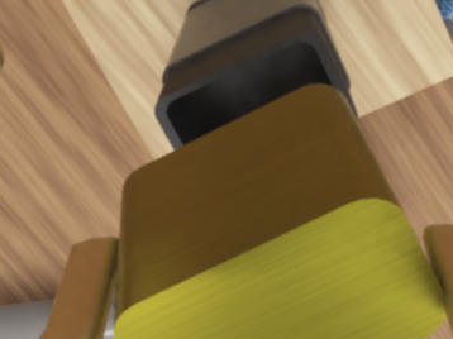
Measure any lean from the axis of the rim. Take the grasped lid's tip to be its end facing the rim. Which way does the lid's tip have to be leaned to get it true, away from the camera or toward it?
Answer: Away

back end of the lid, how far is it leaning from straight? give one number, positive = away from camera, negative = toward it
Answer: +9°

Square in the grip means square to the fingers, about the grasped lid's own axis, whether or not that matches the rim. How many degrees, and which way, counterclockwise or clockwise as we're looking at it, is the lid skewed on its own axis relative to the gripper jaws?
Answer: 24 degrees counterclockwise

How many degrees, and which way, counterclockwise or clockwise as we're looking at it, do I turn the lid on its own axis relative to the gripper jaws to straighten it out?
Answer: 24 degrees clockwise

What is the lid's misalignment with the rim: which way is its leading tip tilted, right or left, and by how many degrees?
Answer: Left, 7 degrees

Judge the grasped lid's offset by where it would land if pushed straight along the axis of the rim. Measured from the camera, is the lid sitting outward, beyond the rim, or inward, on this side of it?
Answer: Outward

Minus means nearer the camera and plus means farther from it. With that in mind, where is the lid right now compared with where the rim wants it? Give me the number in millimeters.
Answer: +5 mm
